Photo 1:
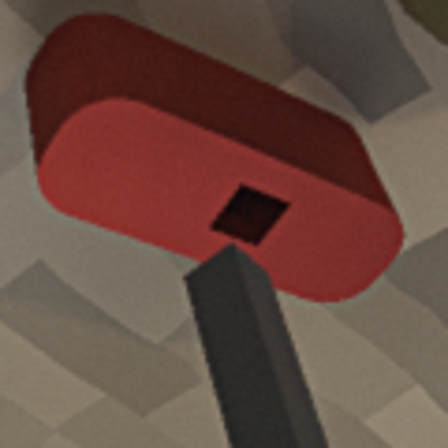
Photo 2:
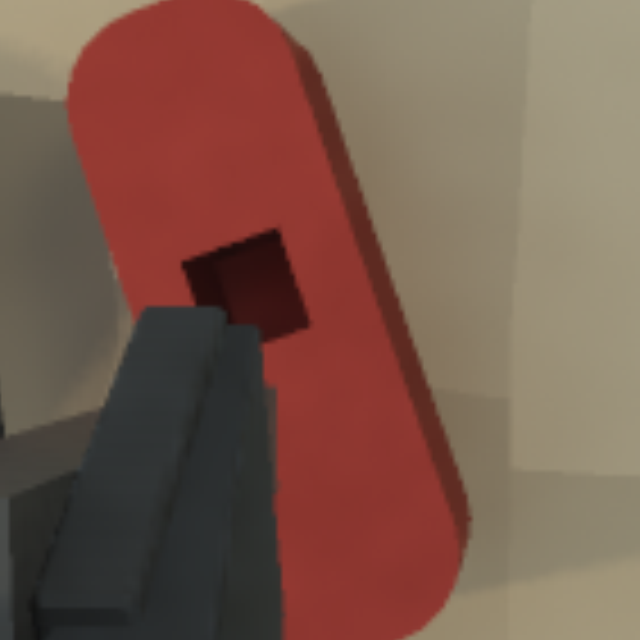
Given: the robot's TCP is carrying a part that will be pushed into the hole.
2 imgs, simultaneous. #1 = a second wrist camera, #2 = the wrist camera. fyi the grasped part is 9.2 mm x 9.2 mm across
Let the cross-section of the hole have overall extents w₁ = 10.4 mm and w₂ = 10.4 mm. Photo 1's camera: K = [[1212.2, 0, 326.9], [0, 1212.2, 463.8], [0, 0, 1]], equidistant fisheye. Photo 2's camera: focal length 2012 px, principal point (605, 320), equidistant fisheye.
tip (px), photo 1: (226, 275)
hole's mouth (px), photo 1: (249, 215)
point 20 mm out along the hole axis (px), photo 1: (277, 295)
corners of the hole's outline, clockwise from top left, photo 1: (241, 183), (291, 203), (257, 247), (207, 228)
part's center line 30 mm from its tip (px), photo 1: (273, 425)
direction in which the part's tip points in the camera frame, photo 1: [-0.26, -0.76, 0.60]
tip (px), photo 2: (225, 438)
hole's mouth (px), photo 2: (245, 294)
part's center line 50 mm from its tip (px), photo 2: (98, 503)
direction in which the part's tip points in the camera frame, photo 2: [-0.03, -0.02, 1.00]
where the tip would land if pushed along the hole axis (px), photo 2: (263, 419)
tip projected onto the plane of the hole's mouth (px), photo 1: (197, 181)

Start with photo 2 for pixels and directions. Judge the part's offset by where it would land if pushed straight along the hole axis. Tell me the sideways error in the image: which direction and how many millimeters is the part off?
Right, 2 mm

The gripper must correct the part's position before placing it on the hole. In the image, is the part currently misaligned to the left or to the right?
To the right

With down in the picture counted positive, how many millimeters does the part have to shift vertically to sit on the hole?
-12 mm

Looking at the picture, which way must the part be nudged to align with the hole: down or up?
Up

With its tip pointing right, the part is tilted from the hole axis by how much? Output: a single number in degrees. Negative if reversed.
0

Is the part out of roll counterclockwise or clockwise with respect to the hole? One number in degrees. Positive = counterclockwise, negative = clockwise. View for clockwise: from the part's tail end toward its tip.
-19

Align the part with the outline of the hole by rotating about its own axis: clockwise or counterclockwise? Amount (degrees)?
counterclockwise, 19 degrees
